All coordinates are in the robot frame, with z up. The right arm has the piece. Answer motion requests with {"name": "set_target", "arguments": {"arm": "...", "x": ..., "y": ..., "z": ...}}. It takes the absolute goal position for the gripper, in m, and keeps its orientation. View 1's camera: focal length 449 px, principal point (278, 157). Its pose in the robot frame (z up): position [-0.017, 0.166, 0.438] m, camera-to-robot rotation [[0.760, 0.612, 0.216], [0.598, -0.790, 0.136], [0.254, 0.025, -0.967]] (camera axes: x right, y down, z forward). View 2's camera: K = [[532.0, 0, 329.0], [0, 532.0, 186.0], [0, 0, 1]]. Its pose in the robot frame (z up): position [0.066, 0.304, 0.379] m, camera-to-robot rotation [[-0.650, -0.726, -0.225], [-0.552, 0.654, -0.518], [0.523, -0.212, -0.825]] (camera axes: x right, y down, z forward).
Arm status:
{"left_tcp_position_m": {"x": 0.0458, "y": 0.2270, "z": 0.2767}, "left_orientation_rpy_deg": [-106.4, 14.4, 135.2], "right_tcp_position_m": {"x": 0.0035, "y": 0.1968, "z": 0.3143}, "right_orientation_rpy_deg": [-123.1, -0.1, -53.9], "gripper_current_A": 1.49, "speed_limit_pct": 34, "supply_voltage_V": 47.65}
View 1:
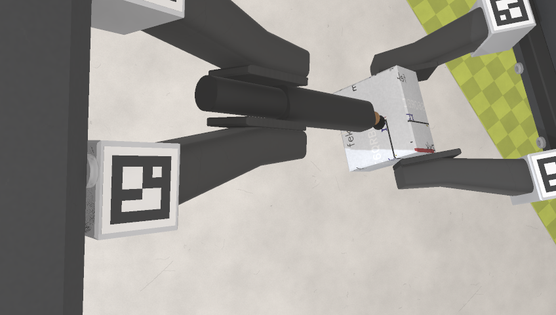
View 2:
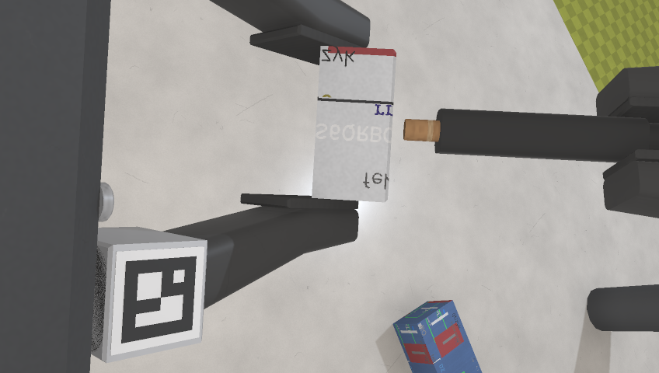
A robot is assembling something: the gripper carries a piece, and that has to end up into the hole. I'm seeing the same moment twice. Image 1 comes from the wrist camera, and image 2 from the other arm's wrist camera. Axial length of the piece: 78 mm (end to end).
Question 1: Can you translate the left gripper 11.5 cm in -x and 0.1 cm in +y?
{"name": "set_target", "arguments": {"arm": "left", "x": -0.0692, "y": 0.2280, "z": 0.2767}}
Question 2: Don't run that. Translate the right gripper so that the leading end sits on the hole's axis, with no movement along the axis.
{"name": "set_target", "arguments": {"arm": "right", "x": 0.0042, "y": 0.1958, "z": 0.3142}}
